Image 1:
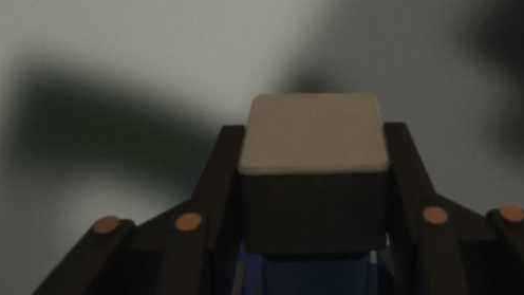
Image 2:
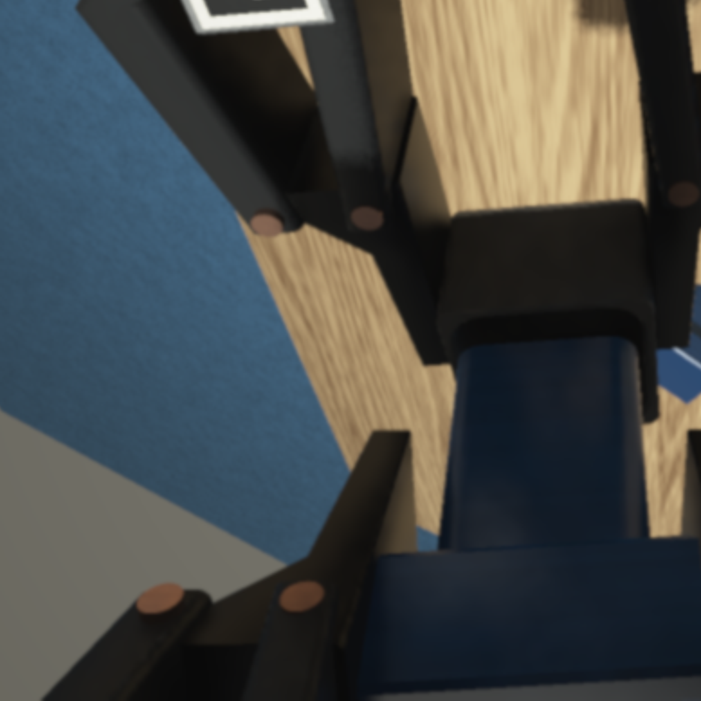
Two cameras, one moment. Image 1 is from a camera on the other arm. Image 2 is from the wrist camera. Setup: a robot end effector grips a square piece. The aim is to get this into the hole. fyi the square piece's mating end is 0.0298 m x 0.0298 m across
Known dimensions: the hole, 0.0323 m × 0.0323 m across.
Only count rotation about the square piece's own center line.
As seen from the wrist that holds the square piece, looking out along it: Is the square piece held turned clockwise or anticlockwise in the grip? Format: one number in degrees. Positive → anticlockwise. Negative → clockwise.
6.5

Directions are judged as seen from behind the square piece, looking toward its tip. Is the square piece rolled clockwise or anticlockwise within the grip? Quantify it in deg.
anticlockwise, 6.5°

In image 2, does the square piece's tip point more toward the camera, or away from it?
away

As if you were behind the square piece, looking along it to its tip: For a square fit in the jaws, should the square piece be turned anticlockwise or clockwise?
clockwise
